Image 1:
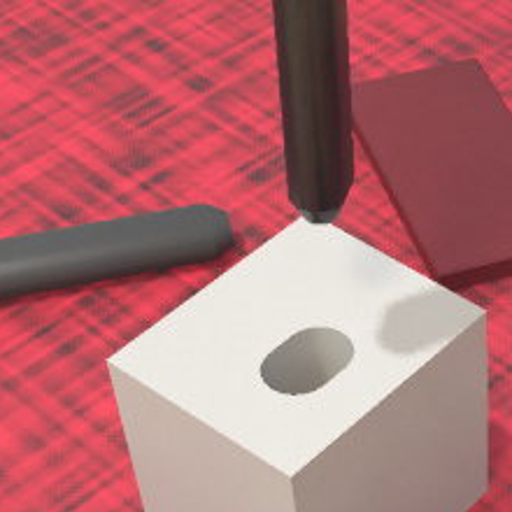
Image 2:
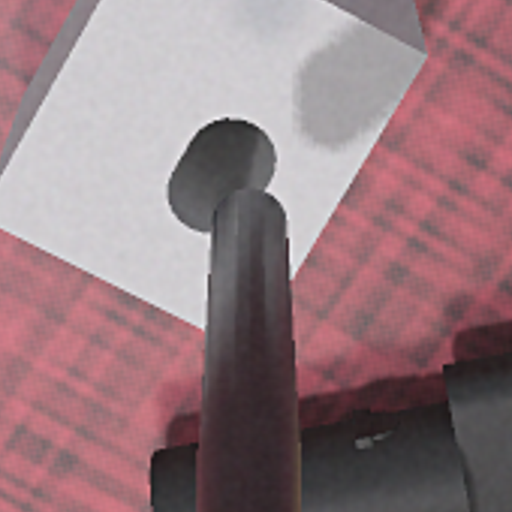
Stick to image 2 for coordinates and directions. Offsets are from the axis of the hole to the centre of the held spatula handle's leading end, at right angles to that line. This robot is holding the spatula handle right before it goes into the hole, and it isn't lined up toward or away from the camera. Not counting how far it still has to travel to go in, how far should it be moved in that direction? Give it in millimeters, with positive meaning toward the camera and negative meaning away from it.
-4.4 mm

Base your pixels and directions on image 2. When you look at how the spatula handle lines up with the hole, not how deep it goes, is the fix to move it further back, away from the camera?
Yes

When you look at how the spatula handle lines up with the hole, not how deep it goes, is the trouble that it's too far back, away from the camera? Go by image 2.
No

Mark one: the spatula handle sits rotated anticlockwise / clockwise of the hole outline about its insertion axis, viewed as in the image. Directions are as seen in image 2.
anticlockwise

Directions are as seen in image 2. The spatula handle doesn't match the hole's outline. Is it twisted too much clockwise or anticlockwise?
anticlockwise

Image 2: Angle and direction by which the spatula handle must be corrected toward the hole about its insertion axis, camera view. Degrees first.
28° clockwise

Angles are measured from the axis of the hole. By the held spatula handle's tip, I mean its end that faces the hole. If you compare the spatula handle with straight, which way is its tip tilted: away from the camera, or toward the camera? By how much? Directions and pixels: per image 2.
Away from the camera, 4 degrees

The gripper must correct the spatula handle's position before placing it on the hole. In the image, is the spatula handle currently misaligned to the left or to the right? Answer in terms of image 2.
To the right

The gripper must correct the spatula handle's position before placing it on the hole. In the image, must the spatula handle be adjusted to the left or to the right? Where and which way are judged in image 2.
To the left

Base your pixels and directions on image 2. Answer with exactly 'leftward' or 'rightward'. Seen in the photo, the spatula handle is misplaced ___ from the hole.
rightward
